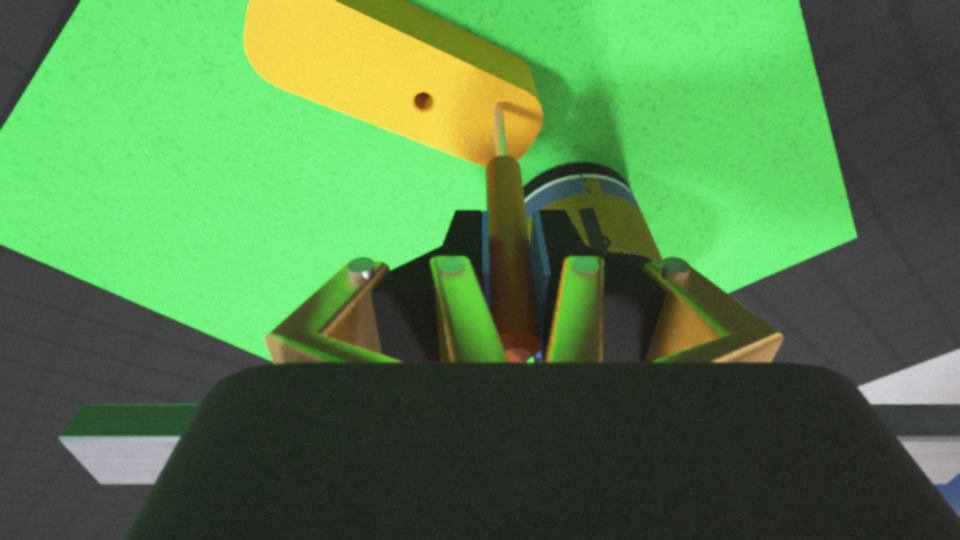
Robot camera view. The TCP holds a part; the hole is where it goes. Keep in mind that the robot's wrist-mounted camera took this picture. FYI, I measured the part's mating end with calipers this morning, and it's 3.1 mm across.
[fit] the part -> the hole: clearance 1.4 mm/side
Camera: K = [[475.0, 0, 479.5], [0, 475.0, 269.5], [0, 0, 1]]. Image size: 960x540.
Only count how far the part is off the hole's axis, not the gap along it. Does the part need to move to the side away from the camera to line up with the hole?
No
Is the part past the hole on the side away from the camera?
Yes
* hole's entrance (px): (423, 102)
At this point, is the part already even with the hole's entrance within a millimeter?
yes
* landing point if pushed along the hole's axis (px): (497, 102)
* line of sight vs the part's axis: 28°
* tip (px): (497, 103)
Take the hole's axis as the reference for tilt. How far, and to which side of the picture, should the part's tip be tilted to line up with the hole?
3° to the left
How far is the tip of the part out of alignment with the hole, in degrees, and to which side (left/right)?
3 degrees, right
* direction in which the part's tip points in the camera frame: [-0.01, -0.74, 0.68]
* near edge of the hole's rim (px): (422, 93)
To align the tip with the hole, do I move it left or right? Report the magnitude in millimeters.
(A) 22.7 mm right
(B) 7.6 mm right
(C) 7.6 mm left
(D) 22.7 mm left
D
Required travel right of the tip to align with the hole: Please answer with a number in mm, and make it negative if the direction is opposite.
-22.7
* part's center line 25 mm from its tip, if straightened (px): (506, 149)
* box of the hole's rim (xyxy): [413, 93, 433, 111]
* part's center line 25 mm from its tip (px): (501, 148)
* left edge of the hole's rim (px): (413, 103)
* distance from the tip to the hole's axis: 22.8 mm
